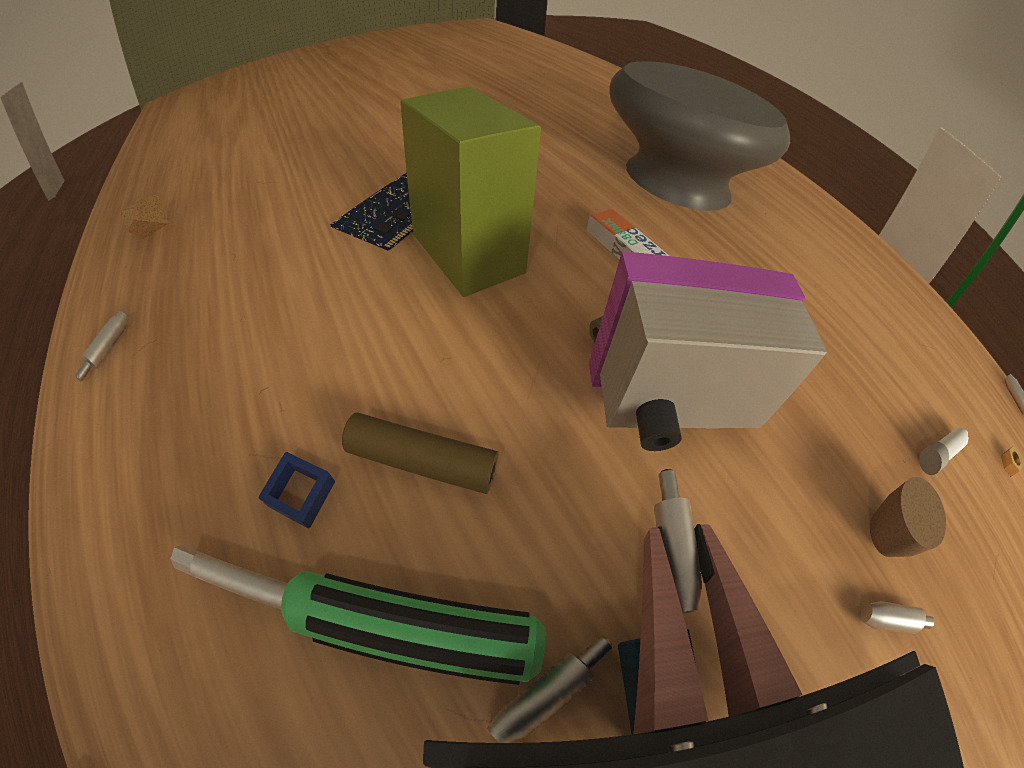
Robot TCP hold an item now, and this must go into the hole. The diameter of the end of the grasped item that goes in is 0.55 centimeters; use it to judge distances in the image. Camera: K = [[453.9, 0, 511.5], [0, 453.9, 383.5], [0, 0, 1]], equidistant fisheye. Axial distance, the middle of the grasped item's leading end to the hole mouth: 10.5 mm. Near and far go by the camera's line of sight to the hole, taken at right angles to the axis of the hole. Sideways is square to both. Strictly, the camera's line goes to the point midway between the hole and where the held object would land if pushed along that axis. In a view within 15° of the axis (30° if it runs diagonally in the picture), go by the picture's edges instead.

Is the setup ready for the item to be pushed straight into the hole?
Yes. It's lined up and straight, so push it straight in.
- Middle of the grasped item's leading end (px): [666, 471]
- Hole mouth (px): [661, 441]
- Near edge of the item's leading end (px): [666, 469]
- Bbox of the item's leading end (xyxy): [660, 468, 672, 473]
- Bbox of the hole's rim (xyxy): [652, 437, 670, 446]
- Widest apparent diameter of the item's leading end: 12 px
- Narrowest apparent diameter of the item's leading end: 5 px
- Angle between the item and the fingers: 16°
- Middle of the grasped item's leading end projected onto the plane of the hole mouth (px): [661, 441]
